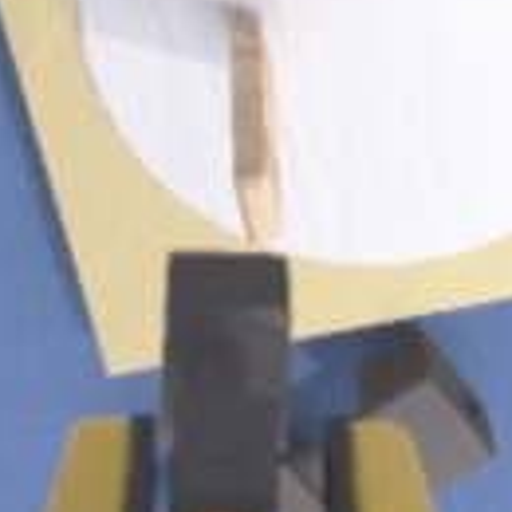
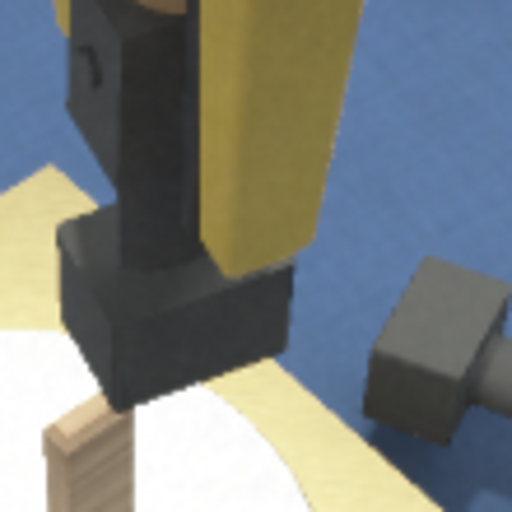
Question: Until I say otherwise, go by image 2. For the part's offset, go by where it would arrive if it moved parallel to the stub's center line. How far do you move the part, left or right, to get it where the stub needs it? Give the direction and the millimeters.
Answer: 7.0 mm left

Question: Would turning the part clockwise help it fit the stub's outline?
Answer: No.

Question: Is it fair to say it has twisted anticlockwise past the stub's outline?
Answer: No

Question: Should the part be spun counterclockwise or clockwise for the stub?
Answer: Counterclockwise
